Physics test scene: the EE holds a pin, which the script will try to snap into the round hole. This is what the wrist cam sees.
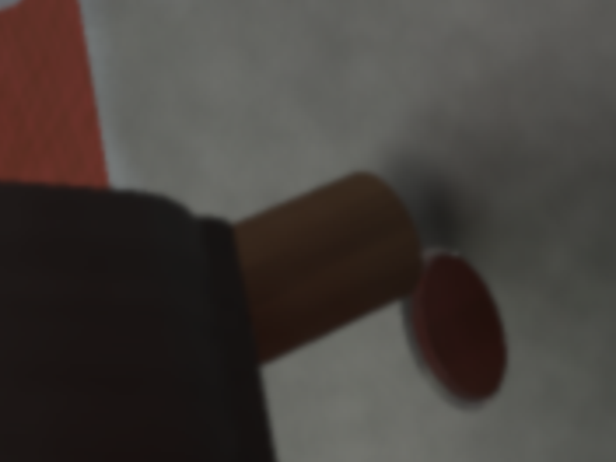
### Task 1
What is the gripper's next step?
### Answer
Tilt the pin's back end 7.2° toward the top of the picture and 2.5° to the near side, pivoting on its tip. Shift the pin 7.5 mm toward the bottom of the picture and 2.0 mm to the near side. Then push it straight in.
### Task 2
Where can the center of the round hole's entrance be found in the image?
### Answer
(451, 330)
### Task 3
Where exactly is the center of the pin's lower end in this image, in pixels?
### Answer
(379, 234)
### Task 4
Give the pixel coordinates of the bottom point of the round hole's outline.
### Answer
(472, 404)
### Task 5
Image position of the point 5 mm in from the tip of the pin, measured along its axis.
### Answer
(320, 261)
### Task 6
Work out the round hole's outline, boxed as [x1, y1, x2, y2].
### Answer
[405, 254, 501, 404]
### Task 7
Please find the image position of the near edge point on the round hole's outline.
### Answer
(497, 319)
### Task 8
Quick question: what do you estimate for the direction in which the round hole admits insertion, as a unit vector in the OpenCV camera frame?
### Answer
[0.93, -0.26, 0.26]
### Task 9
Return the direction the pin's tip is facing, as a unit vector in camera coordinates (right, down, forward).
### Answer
[0.89, -0.39, 0.23]
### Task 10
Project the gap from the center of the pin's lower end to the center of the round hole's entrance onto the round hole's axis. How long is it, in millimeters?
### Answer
2.0 mm
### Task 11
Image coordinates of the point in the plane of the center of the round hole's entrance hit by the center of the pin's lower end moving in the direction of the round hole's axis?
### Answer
(402, 228)
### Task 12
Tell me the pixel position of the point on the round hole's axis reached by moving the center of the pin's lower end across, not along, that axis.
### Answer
(428, 338)
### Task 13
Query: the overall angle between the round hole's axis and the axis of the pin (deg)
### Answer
7.6
